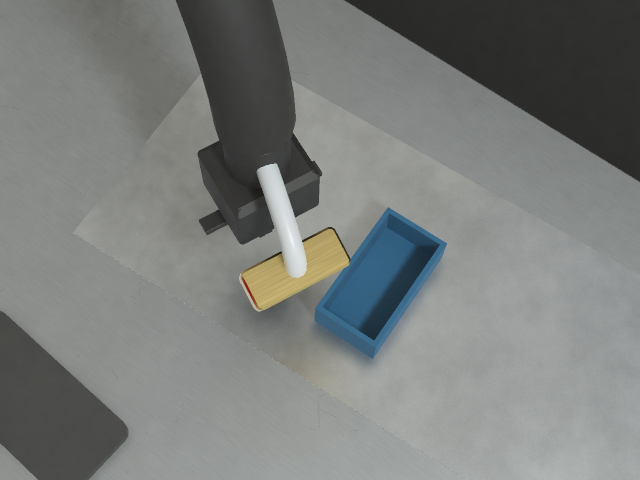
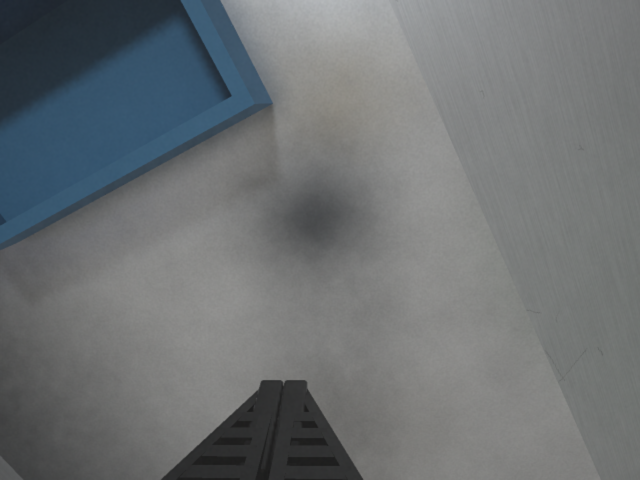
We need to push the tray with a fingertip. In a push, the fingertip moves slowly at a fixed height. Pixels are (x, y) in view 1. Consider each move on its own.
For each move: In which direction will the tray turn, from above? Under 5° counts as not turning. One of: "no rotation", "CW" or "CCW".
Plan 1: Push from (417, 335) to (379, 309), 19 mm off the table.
CW
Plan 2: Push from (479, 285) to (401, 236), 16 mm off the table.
CCW
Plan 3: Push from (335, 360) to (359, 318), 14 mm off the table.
no rotation
